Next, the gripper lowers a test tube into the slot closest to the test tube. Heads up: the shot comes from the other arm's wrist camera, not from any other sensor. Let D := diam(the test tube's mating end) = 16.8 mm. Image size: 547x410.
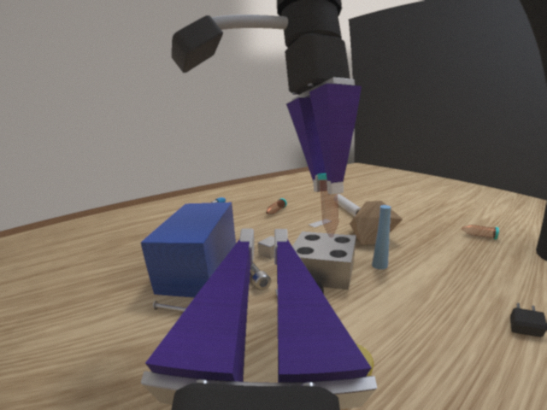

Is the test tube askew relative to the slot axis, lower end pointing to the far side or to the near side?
Near side
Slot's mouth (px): (338, 253)
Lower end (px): (331, 237)
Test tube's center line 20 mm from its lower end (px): (330, 218)
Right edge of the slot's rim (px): (347, 253)
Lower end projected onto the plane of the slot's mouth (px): (330, 256)
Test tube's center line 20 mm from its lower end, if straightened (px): (331, 218)
